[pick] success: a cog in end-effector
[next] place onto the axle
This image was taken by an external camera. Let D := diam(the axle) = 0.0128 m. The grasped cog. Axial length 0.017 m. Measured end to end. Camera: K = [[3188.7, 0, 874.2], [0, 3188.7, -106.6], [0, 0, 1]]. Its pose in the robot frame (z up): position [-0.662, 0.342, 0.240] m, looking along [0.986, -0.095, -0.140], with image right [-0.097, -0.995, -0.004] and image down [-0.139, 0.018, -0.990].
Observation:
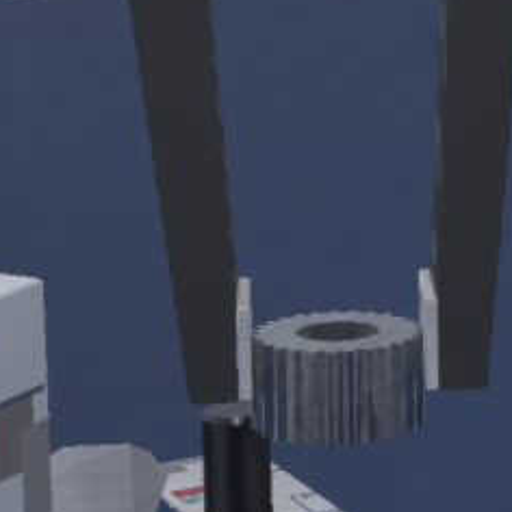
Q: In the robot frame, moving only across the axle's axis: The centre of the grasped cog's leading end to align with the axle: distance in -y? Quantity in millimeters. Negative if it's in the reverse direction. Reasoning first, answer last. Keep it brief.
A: Move right ≈ -18.9 mm, along [0.09, -1.00, 0.00]
Move away from the camera ≈ 16.6 mm, along [1.00, 0.09, 0.00]
y: -18.9 × -1.0 + 16.6 × 0.09 = 20.4 mm
Answer: -20.4
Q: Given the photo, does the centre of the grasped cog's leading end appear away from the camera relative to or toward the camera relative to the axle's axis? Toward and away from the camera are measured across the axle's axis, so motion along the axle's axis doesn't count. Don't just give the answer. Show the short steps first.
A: Leading end at (338, 422), axle at (235, 408)
Gap along the axis ≈ 1.3 mm
Pushed straight on, it lands at (338, 429)
Its miss has a component of 26.4 px toward the camera
Scale that way ≈ 1.59 px/mm
Offset = 26.4 / 1.59 = 16.6 mm
Answer: Toward
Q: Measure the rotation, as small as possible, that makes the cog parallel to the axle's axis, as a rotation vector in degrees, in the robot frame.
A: [-1, -2, 0]
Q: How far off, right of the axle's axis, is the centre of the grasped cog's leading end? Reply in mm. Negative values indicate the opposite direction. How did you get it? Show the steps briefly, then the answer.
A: Leading end at (338, 422), axle at (235, 408)
Gap along the axis ≈ 1.3 mm
Pushed straight on, it lands at (338, 429)
Its miss has a component of 102.7 px right
Scale that way ≈ 5.44 px/mm
Offset = 102.7 / 5.44 = 18.9 mm
Answer: 18.9
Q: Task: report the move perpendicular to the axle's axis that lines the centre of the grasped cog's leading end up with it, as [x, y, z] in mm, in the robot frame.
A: [14.8, 20.3, 0.0]
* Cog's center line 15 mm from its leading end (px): (337, 342)
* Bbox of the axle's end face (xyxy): [206, 400, 264, 417]
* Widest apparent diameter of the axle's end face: 58 px
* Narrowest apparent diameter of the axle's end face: 17 px
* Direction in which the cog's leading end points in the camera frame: [-0.01, 0.99, 0.11]
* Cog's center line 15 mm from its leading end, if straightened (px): (336, 343)
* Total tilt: 2°
